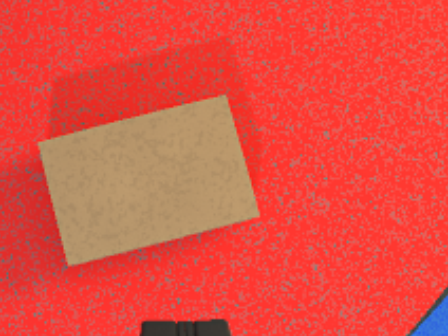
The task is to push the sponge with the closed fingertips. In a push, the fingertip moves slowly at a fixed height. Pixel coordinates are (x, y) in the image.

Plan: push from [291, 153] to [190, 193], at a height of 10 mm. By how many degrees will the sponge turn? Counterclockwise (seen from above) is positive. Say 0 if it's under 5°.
-26
